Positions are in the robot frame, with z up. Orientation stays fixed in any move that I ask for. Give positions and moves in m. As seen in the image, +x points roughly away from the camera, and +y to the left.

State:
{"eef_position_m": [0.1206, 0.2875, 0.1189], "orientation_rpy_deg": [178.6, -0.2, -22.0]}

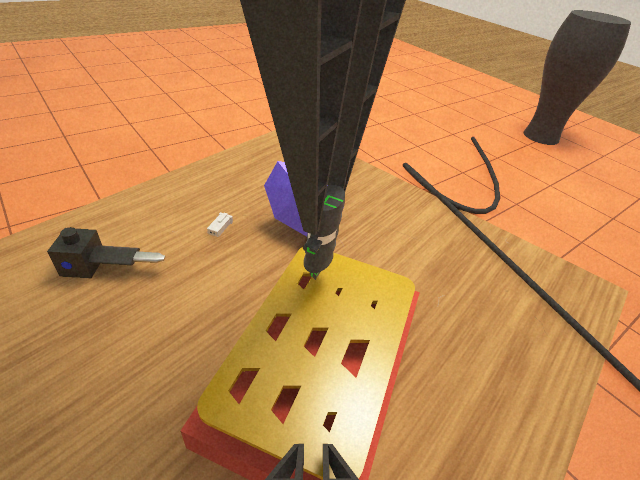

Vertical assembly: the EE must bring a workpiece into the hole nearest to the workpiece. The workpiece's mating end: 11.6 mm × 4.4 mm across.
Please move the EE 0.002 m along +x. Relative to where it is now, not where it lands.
[0.0020, 0.0000, 0.0000]

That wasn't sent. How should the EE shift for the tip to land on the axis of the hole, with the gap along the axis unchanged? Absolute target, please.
[0.1204, 0.2929, 0.1189]
